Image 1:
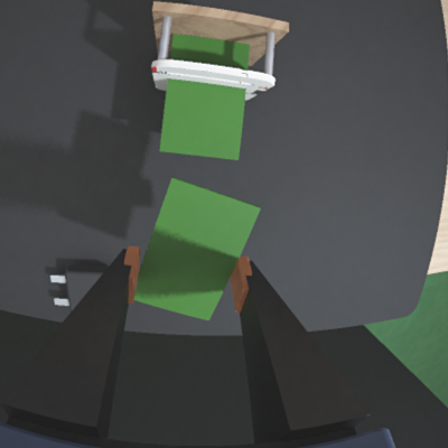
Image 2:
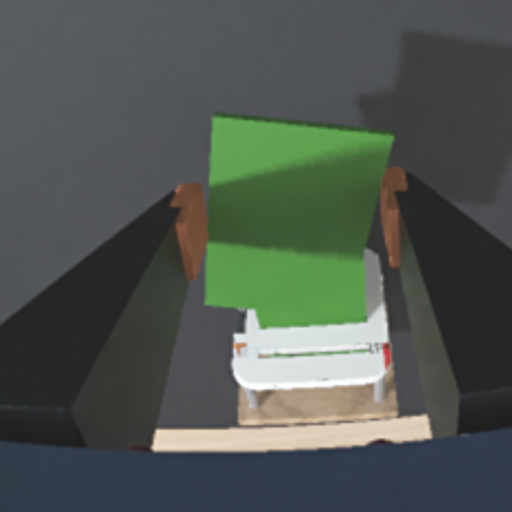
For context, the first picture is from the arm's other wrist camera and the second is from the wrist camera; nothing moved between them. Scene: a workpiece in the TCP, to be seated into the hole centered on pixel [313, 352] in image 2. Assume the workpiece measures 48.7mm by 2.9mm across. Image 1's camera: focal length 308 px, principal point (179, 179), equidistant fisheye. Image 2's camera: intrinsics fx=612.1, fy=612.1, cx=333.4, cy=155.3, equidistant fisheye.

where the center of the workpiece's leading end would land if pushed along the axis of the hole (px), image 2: (295, 391)
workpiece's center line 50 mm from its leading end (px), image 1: (184, 275)
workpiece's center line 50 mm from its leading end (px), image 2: (293, 196)
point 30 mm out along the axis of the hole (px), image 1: (205, 130)
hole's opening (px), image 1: (210, 78)
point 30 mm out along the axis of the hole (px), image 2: (307, 313)
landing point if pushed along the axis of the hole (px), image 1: (230, 72)

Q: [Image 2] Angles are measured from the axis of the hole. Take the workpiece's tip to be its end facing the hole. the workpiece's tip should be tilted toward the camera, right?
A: no
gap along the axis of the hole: 62 mm
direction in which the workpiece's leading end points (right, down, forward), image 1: [0.33, -0.93, -0.19]
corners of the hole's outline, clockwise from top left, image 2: (257, 351), (369, 344), (370, 351), (257, 358)
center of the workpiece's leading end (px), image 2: (276, 308)

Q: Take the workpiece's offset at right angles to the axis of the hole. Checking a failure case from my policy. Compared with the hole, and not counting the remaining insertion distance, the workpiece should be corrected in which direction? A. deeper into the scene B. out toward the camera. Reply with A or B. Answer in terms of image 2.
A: A

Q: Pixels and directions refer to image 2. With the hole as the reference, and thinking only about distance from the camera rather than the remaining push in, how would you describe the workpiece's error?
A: Closer to the camera than the target
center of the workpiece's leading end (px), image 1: (217, 192)

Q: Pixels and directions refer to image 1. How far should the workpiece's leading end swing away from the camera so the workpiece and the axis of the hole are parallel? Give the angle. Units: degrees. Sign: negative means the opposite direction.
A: 3.5
